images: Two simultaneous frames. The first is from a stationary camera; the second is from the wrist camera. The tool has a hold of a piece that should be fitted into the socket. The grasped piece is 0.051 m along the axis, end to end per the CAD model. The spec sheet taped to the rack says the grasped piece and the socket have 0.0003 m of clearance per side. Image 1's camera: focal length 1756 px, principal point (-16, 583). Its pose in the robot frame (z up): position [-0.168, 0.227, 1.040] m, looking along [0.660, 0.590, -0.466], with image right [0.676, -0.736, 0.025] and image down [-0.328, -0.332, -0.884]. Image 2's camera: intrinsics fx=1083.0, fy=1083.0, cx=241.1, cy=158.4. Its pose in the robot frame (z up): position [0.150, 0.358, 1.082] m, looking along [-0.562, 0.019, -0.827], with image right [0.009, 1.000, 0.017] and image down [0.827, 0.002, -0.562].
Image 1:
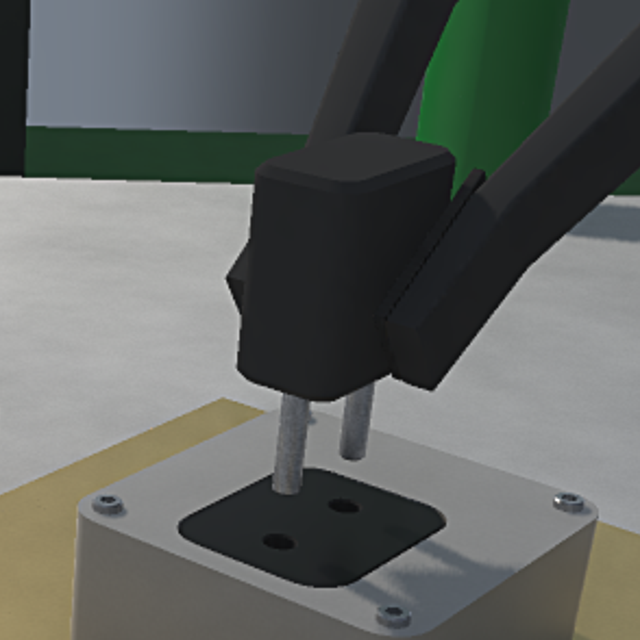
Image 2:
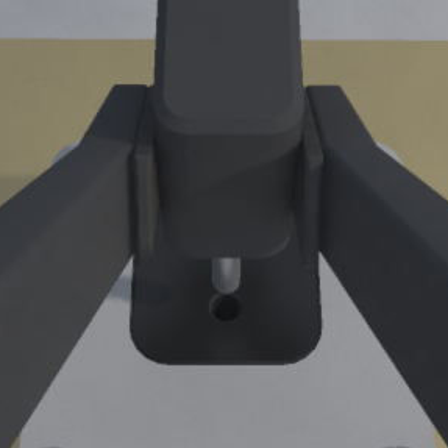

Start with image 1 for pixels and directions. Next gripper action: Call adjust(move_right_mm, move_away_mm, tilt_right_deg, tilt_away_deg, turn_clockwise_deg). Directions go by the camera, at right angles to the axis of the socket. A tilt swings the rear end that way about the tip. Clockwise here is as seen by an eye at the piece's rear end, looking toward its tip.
adjust(0.0, 0.0, 0, 0, 0)
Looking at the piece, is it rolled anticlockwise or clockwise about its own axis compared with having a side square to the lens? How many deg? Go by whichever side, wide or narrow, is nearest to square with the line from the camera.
Clockwise, 30°
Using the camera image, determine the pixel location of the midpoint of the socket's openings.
(313, 523)
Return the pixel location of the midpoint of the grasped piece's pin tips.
(319, 473)
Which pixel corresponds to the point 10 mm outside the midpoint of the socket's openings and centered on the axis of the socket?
(320, 466)
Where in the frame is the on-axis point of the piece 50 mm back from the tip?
(357, 162)
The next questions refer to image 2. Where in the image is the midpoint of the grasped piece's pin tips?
(226, 231)
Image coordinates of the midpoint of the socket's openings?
(225, 257)
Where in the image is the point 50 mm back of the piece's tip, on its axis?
(228, 32)
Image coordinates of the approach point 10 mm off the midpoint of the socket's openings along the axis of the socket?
(226, 227)
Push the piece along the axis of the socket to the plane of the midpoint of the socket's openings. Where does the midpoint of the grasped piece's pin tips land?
(225, 257)
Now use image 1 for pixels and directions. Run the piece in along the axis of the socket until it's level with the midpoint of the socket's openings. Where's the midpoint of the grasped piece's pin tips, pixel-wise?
(313, 523)
